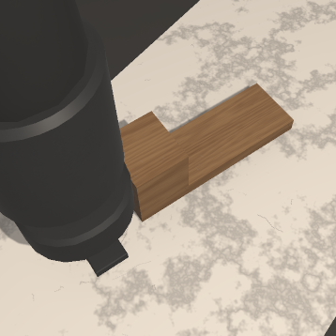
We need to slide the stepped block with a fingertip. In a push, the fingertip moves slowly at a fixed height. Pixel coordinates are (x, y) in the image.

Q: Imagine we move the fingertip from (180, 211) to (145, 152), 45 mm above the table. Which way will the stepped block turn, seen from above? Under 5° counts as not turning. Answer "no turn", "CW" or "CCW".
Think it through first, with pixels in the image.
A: In the image, it goes mostly up.
The center of mass is at (176, 155). Projected to the push's height, it's at (175, 133).
The push's line passes left of the center of mass.
Pushing up, left of the center of mass, turns it clockwise.
Answer: CW
